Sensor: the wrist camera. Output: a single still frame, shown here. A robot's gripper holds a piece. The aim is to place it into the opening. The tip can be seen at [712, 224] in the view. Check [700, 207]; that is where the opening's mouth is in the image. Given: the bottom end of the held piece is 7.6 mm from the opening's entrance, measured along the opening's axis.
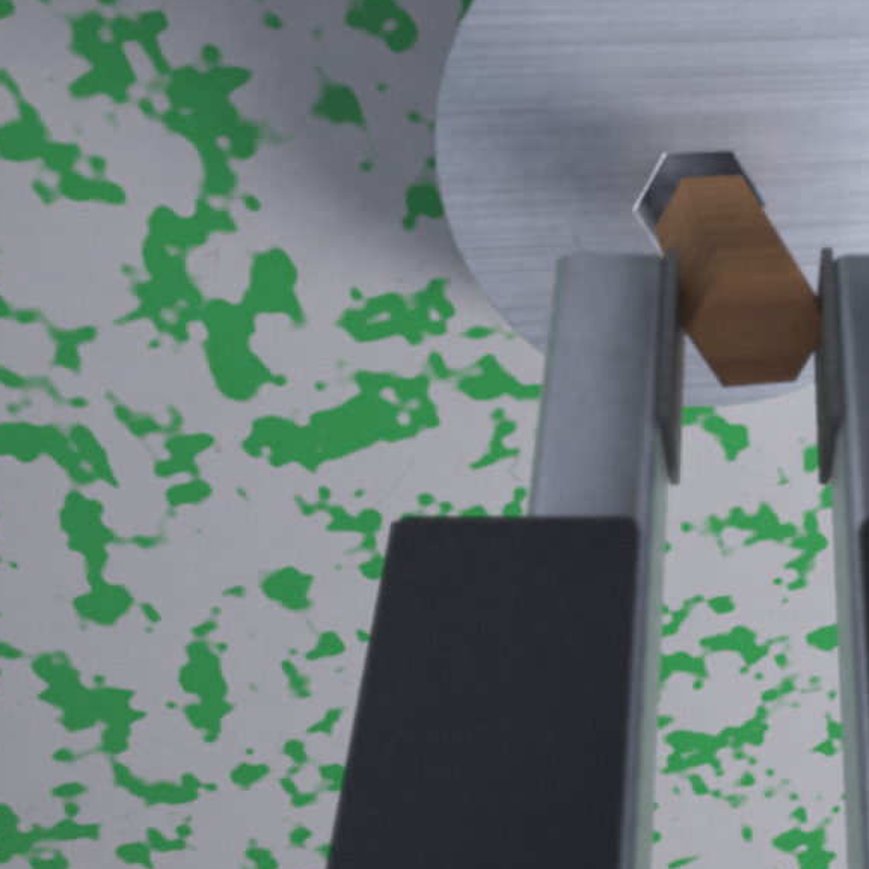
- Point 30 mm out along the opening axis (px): [725, 283]
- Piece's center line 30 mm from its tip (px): [751, 308]
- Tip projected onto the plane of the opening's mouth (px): [706, 207]

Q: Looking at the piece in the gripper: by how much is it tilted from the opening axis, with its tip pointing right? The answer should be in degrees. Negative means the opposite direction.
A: -1.9

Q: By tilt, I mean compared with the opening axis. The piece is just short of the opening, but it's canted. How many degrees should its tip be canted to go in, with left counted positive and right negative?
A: -1.9°

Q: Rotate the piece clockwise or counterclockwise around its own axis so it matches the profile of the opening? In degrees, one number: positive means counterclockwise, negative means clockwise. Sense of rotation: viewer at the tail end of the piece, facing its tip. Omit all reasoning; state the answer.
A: 0.0

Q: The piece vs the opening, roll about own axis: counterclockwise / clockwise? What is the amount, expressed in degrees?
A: 0.0°
